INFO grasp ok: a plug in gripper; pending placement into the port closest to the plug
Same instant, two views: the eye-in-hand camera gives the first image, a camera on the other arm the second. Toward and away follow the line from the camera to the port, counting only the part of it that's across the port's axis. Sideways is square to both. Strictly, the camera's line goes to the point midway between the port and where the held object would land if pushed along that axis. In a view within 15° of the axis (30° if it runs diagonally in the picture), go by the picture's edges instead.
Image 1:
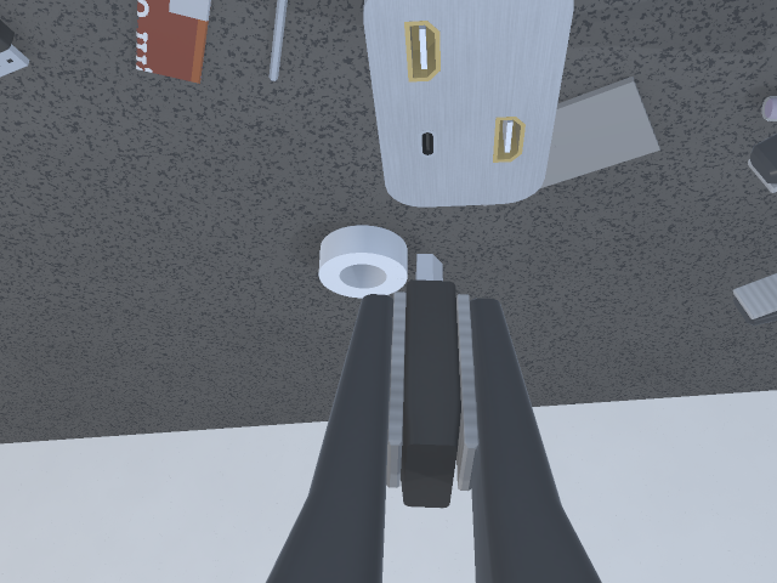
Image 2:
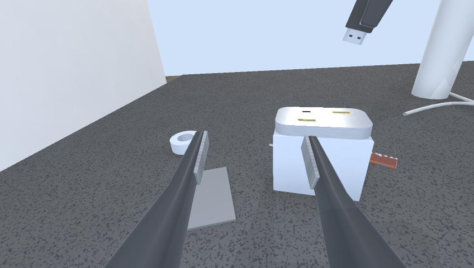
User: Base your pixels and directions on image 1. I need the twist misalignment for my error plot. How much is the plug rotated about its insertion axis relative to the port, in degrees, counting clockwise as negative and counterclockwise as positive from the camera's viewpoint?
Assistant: -5.2°
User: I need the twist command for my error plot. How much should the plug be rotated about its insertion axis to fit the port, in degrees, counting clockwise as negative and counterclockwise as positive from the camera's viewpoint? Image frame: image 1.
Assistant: 5.2°
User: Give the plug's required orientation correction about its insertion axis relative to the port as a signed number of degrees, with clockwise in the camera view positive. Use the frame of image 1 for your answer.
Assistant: -5.2°
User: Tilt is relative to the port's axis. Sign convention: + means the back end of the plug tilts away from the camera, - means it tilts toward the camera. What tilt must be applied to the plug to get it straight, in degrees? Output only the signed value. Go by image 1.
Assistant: +17.4
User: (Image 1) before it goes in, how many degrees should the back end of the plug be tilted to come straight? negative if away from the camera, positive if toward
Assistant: -17.4°
